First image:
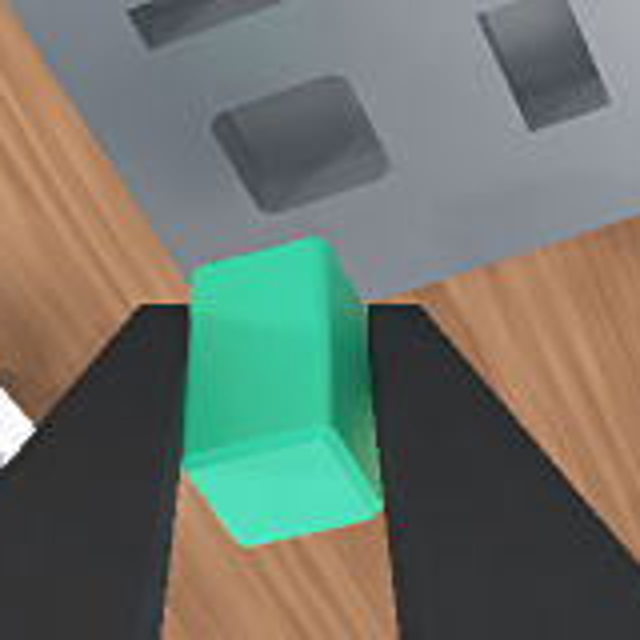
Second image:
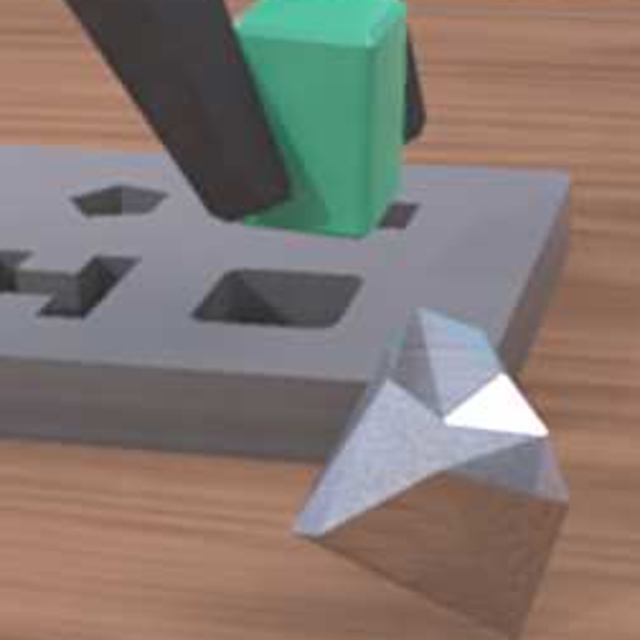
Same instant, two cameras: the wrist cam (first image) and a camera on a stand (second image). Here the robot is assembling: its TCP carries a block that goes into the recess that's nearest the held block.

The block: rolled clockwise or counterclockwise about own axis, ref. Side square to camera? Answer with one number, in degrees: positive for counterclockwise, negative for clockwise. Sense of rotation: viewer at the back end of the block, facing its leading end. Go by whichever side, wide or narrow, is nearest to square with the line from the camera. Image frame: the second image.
-16
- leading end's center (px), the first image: (281, 289)
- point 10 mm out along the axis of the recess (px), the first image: (306, 218)
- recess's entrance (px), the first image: (301, 146)
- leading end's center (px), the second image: (316, 208)
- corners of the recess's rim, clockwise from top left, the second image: (229, 267), (368, 275), (333, 330), (185, 320)
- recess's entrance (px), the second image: (279, 297)

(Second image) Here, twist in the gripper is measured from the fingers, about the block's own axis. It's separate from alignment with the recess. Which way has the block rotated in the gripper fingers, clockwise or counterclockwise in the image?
Counterclockwise

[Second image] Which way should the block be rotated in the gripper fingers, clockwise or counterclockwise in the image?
Clockwise

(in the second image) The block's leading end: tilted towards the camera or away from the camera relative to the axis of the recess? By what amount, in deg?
away, 4°

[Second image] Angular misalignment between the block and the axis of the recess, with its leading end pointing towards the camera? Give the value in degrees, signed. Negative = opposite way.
-4
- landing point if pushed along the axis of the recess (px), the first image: (278, 199)
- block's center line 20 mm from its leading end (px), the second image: (319, 17)

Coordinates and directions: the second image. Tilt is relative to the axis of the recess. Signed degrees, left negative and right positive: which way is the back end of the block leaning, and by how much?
+3°

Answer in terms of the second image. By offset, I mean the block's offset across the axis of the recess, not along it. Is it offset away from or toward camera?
Toward

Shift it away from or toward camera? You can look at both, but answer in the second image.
Away
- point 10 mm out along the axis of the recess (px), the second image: (275, 208)
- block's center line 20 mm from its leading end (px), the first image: (281, 484)
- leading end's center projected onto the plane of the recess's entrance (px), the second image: (320, 319)
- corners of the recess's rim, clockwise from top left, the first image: (204, 118), (342, 69), (397, 173), (264, 219)
